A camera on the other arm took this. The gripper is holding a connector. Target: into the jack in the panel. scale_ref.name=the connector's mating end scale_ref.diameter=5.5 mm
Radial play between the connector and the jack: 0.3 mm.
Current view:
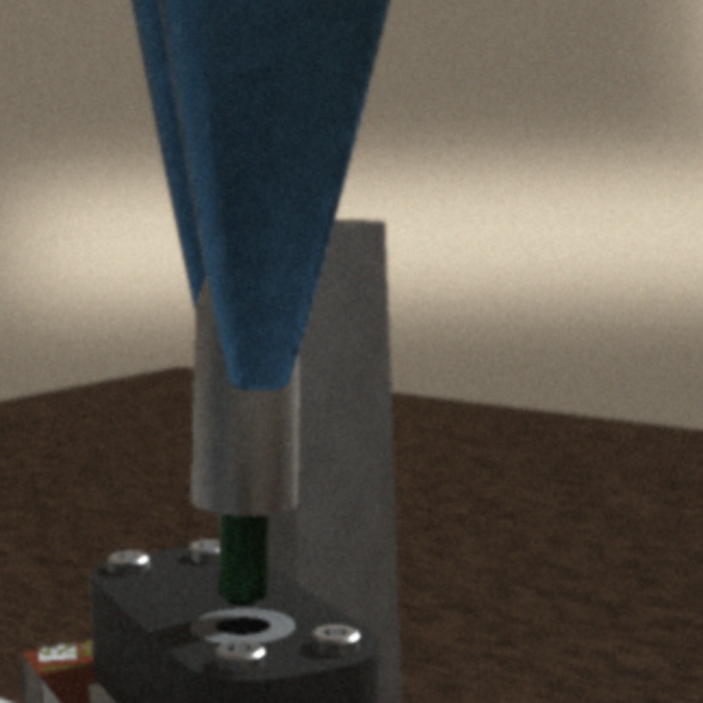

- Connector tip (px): (242, 600)
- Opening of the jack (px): (243, 626)
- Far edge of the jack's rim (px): (242, 617)
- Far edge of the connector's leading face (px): (242, 595)
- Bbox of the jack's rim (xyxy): [215, 617, 270, 635]
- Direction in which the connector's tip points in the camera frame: [-0.02, 1.00, 0.00]
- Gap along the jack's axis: 2 mm
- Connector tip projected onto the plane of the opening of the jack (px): (243, 617)
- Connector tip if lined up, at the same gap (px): (242, 609)
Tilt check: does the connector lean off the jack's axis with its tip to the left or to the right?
Left
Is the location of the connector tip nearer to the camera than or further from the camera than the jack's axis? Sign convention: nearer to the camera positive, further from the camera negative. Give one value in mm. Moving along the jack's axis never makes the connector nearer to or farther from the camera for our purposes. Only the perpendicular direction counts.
-3
